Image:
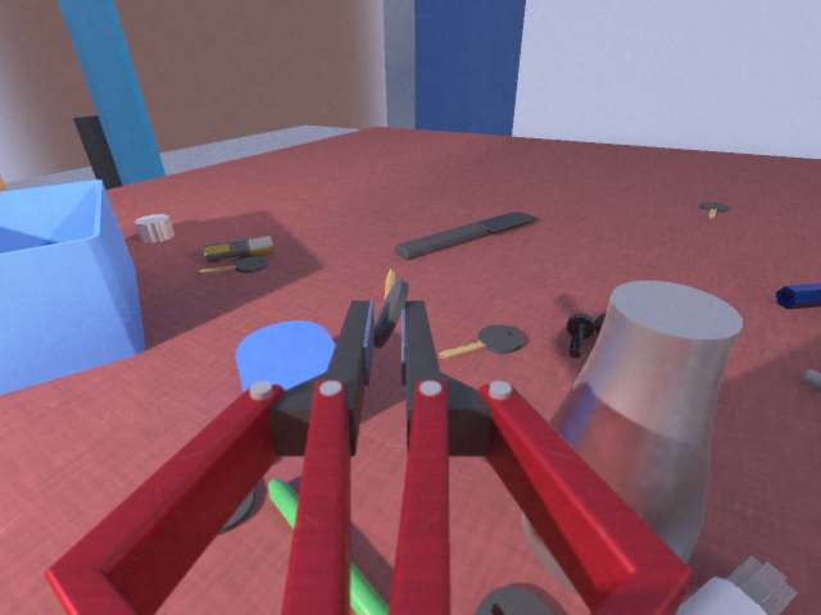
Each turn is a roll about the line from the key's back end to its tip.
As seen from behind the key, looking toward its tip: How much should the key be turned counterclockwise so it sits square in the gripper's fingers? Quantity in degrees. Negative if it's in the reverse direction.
27
